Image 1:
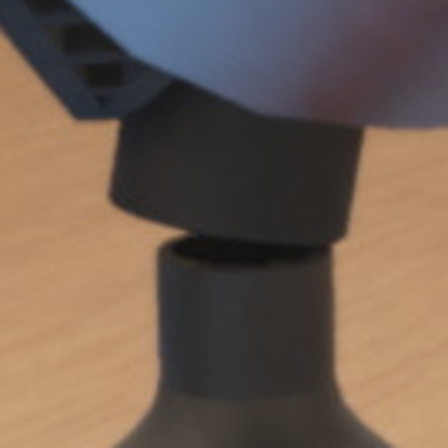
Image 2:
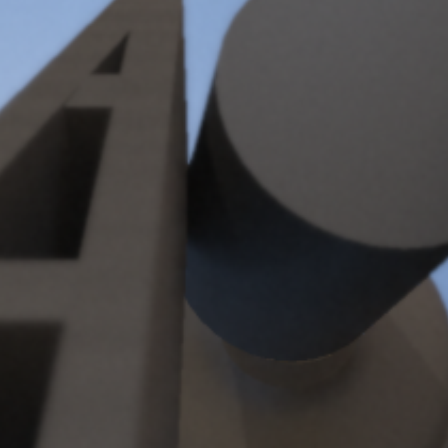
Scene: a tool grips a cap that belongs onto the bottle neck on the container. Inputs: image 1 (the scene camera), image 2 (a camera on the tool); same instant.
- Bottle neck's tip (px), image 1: [244, 246]
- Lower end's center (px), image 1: [227, 218]
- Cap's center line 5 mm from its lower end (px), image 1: [236, 161]
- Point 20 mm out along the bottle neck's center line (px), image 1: [239, 13]
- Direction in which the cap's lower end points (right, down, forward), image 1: [-0.18, 0.97, 0.17]
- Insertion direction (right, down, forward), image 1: [-0.01, 0.97, 0.25]
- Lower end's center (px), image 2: [282, 249]
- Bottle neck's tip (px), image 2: [292, 280]
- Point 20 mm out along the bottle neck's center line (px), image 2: [303, 192]
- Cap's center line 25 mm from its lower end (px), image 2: [365, 114]
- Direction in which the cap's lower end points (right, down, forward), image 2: [-0.15, 0.45, 0.88]
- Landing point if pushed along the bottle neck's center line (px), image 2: [281, 256]
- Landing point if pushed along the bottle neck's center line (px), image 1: [227, 241]

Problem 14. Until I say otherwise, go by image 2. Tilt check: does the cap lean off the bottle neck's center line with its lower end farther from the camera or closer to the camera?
Closer

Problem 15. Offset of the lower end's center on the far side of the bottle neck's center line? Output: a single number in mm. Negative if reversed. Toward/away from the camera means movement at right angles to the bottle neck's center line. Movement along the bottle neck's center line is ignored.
2.2

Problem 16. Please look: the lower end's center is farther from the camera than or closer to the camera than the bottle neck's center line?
Farther

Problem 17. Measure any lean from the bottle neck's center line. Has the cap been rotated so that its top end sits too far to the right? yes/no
yes

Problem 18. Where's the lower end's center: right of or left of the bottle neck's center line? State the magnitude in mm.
Left, 1.2 mm

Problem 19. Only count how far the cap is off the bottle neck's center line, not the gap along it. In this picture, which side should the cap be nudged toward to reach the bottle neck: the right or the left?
It should be nudged toward the right.

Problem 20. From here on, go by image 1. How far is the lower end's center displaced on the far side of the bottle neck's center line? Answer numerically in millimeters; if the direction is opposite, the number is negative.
2.1
